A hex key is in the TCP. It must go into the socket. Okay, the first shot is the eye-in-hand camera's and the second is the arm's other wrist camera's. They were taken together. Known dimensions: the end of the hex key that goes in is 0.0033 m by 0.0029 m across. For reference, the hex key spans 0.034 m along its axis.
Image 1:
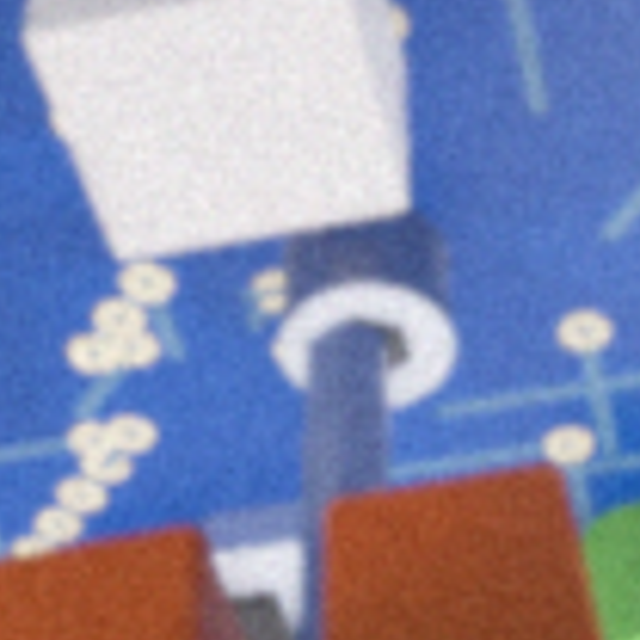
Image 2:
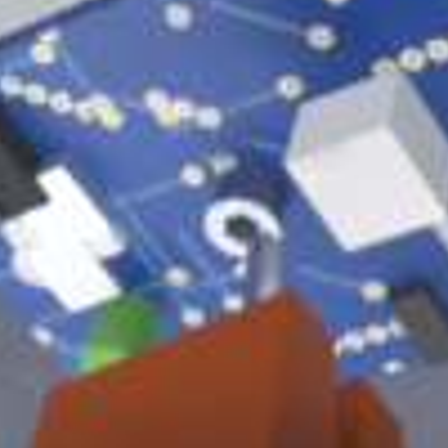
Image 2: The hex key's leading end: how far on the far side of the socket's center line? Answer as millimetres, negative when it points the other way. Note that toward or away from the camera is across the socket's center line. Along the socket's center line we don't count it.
-2.2
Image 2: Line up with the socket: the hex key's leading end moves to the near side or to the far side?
Far side
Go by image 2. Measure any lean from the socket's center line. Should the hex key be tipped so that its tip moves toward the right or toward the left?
Its tip should move toward the right.
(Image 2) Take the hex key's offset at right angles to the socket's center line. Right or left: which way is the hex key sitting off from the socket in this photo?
right
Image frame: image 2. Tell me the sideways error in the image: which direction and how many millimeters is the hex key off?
Right, 2.2 mm
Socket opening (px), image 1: [366, 349]
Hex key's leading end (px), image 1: [348, 350]
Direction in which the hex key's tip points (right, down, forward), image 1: [0.01, -0.68, 0.73]
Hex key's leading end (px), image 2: [264, 242]
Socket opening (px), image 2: [242, 229]
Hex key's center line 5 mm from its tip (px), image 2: [261, 280]
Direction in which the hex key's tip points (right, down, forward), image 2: [-0.03, -0.55, 0.84]
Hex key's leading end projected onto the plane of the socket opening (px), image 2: [271, 219]
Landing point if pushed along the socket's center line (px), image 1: [348, 292]
